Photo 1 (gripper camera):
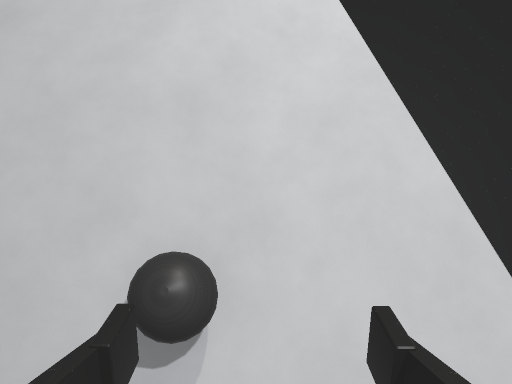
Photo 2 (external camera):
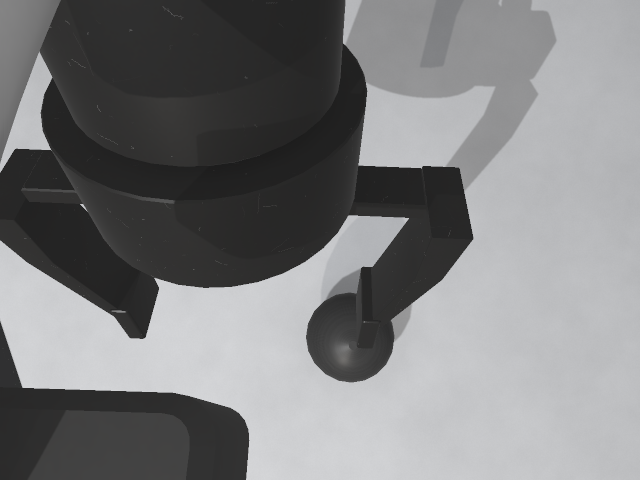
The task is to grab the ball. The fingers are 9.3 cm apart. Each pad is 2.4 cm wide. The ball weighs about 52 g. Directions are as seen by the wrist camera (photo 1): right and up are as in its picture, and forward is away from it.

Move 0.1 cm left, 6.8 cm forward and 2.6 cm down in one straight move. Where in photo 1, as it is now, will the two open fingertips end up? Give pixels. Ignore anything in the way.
(173, 333) and (332, 334)

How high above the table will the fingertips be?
3.5 cm

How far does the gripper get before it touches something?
About 6.3 cm
